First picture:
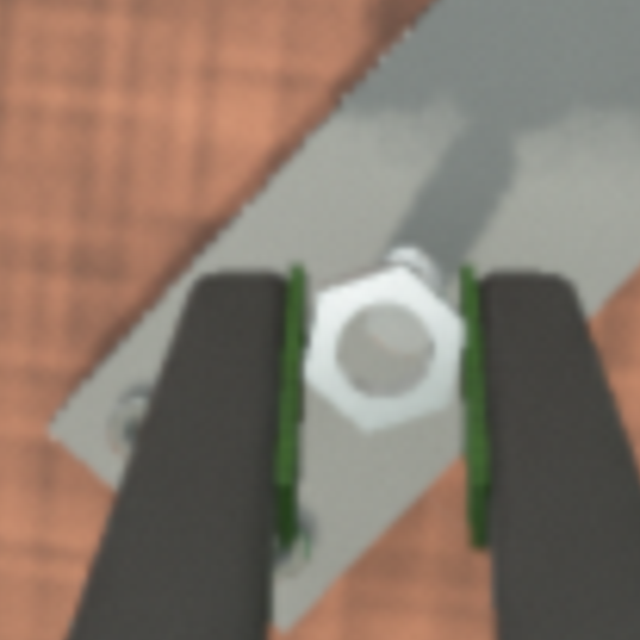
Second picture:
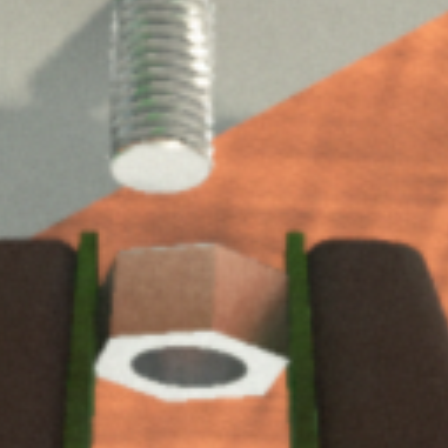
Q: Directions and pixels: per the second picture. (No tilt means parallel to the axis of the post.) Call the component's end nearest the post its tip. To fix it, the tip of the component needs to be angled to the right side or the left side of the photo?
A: It needs to be angled to the left side.
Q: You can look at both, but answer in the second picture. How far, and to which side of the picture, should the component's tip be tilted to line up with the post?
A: 3° to the left
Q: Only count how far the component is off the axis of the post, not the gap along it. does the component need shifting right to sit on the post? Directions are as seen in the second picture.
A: no
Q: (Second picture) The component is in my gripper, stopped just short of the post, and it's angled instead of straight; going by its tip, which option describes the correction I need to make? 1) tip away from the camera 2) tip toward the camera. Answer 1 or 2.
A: 1
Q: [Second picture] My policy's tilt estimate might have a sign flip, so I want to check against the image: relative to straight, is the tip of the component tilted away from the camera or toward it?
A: The tip is tilted toward the camera.
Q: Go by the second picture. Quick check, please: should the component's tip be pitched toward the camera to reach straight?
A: No
